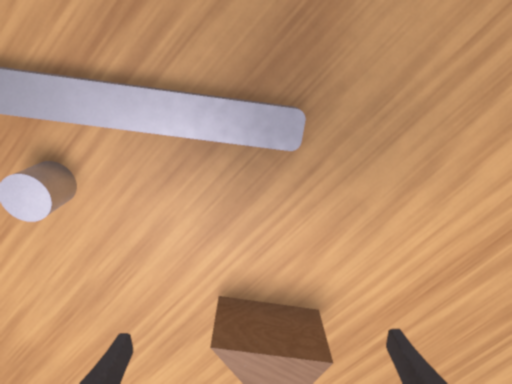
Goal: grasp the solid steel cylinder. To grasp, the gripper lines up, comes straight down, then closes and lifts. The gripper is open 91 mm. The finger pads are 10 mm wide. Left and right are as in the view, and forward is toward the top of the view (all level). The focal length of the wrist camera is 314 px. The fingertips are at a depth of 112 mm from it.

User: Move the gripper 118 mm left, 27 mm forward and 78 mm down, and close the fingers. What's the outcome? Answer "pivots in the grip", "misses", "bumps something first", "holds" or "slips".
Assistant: holds
